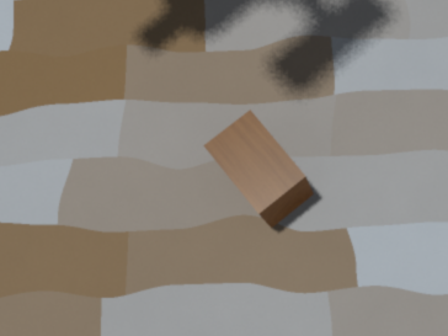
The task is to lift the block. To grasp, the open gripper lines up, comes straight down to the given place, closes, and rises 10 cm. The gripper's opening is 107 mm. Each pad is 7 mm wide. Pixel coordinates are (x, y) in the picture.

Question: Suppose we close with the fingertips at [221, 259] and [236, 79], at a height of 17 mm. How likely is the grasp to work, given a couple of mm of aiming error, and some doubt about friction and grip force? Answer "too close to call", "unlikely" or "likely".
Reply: unlikely
